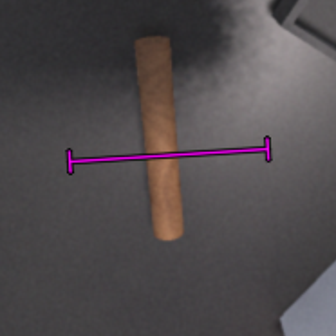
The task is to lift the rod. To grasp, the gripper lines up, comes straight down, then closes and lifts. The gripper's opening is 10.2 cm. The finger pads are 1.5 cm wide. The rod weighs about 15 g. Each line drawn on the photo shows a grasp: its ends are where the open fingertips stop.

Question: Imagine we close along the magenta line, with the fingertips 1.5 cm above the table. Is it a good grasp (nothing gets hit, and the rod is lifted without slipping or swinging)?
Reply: No.
